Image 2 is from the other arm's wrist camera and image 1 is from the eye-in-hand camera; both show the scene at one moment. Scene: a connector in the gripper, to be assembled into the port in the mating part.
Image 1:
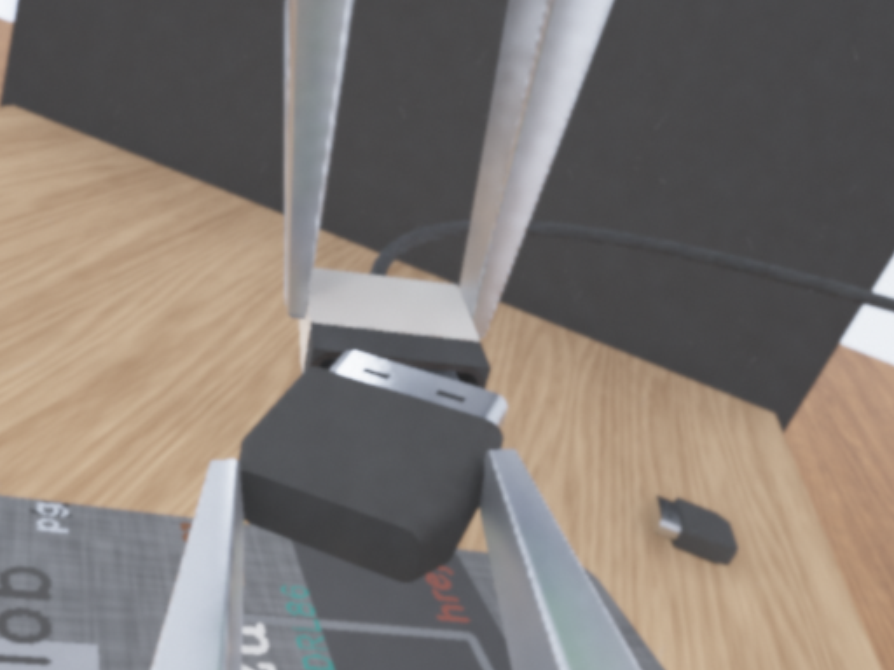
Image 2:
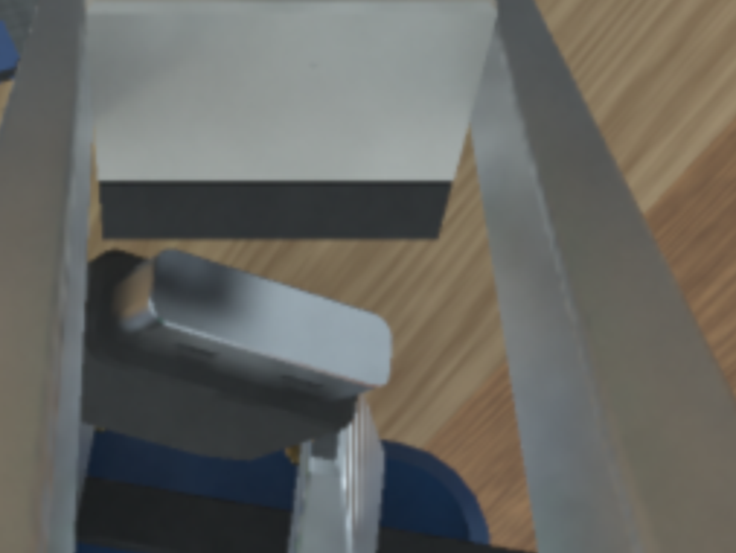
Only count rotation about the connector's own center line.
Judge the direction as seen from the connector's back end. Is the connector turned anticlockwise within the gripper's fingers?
No
